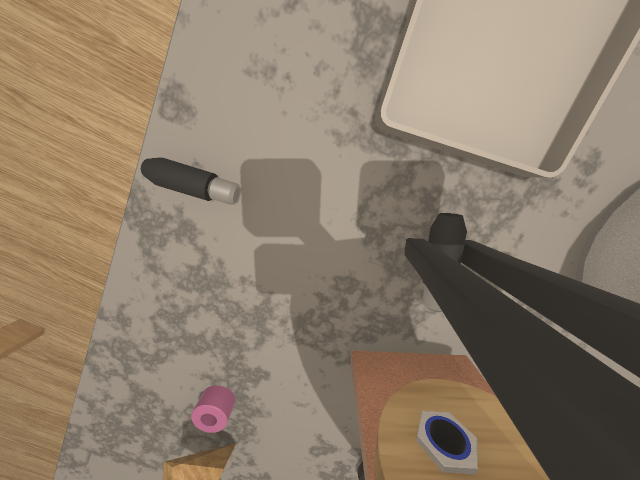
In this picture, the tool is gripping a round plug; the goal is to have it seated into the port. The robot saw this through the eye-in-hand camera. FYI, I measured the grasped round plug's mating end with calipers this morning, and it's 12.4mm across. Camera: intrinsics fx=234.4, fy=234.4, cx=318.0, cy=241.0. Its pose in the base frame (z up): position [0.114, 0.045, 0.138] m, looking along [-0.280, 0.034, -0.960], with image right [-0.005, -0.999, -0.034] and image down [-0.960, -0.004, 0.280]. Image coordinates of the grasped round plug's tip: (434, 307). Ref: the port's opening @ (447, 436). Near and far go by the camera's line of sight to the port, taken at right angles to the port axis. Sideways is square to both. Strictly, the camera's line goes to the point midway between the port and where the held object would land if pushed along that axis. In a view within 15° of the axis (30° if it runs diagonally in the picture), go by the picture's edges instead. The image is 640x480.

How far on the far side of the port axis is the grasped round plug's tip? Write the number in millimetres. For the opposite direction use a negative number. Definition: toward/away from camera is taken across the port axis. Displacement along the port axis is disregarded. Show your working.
Tip at (434, 307), port at (447, 436)
Gap along the axis ≈ 31.9 mm
Pushed straight in, it lands at (425, 356)
Its miss has a component of 62.7 px away from the camera
Scale that way ≈ 1.55 px/mm
Offset = 62.7 / 1.55 = 40.5 mm
Answer: 40.5
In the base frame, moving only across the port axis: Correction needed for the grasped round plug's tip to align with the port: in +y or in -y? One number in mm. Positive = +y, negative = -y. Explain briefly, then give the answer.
Move right ≈ 14.7 mm, along [-0.02, -0.85, 0.52]
Move away from the camera ≈ -40.4 mm, along [-0.01, -0.52, -0.85]
y: 14.7 × -0.85 + -40.4 × -0.52 = 8.5 mm
Answer: 8.5
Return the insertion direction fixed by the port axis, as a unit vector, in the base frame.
[-1.00, 0.03, 0.00]
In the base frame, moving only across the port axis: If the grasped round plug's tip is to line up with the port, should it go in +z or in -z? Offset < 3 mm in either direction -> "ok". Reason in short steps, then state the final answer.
Move right ≈ 14.7 mm, along [-0.02, -0.85, 0.52]
Move away from the camera ≈ -40.4 mm, along [-0.01, -0.52, -0.85]
z: 14.7 × 0.52 + -40.4 × -0.85 = 42.0 mm
Answer: +z
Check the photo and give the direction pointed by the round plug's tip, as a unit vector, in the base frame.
[-1.00, 0.02, 0.00]
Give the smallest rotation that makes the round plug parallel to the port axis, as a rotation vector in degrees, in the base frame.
[0, 0, 0]
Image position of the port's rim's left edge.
(429, 426)
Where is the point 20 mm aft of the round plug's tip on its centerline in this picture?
(440, 272)
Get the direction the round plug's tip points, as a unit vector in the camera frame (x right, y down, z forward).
[-0.01, 0.96, 0.28]
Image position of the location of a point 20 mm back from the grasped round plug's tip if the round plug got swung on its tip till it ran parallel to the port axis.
(440, 272)
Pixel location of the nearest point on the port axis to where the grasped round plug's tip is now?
(462, 371)
